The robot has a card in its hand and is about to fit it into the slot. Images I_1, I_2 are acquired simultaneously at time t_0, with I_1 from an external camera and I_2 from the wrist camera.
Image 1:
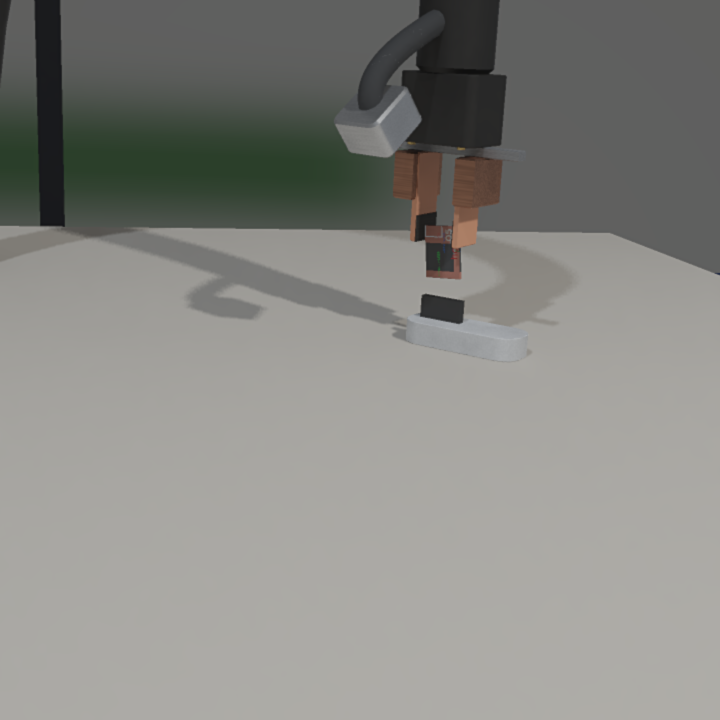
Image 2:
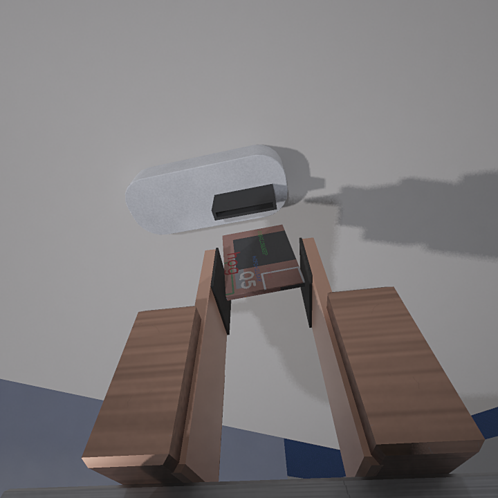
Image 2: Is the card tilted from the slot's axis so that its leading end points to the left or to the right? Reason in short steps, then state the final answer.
Leading end at (252, 231)
30 mm back along its center line: (264, 286)
If it were straight, that would be at (254, 288)
The difference has a component of 10.0 px to the right
At about 3.27 px/mm, that's 10.0 / 3.27 = 3.1 mm
Its tail end leans asin(3.1 / 30) = 6° that way, so its leading end points to the left
Final answer: left
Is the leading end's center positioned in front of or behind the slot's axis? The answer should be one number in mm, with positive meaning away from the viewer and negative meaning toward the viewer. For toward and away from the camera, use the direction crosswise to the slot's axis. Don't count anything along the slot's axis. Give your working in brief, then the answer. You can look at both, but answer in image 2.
Image 2: leading end at (252, 231), slot at (244, 209)
Image 1: leading end at (443, 278), slot at (442, 297)
Let g be the gap along the axis, d the offset away from image 2's camera, and s the offset to the right in image 2
s ≈ 3.3 mm
In image 2 it looks 8.6 mm out along the axis: 0.51 g + 0.86 d - 0.02 s = 8.6
In image 1 it looks 11.9 mm out along the axis: 0.98 g + 0.17 d + 0.13 s = 11.9
Solving: g = 11.1 mm, d = 3.5 mm
Final answer: 3.5
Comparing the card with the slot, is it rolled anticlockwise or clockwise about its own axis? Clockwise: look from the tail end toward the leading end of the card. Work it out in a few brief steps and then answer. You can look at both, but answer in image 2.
Across its leading end, its midline runs from (222, 237) to (282, 226)
Matched to the slot, that would run from (223, 238) to (282, 224)
So it's rolled about 3° clockwise
Final answer: clockwise
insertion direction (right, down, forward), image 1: [-0.05, 0.96, 0.27]
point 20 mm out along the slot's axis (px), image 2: (244, 238)
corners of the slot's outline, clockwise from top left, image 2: (215, 212), (272, 201), (273, 207), (216, 217)
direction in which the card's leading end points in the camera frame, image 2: [-0.10, -0.61, 0.79]
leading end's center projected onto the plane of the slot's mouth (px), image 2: (252, 216)
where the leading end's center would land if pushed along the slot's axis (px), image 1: (442, 296)
